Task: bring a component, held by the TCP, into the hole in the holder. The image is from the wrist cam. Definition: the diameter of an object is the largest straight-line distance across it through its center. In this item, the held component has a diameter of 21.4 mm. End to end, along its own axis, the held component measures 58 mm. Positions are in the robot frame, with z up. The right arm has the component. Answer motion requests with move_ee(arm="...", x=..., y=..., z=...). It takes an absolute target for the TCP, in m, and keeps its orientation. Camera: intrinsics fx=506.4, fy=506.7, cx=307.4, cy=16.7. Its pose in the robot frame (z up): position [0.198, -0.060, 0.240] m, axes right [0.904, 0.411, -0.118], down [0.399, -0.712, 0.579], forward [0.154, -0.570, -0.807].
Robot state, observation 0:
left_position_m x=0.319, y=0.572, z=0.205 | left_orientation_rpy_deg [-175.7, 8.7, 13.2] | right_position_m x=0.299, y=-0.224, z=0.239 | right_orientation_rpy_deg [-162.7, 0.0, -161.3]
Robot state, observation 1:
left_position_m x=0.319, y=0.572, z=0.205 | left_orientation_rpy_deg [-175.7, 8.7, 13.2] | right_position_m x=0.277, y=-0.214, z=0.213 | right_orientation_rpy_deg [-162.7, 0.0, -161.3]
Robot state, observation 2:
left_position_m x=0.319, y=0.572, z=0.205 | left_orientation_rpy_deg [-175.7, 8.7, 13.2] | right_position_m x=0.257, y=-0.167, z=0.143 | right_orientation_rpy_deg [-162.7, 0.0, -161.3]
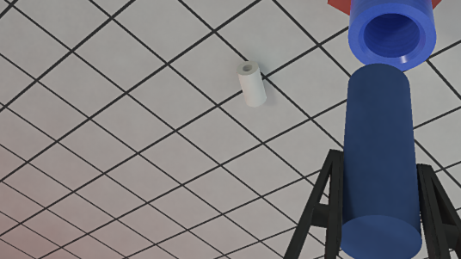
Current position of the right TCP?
x=0.257, y=-0.167, z=0.143
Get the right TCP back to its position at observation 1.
move_ee(arm="right", x=0.277, y=-0.214, z=0.213)
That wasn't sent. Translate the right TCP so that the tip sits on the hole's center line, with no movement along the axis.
move_ee(arm="right", x=0.260, y=-0.163, z=0.143)
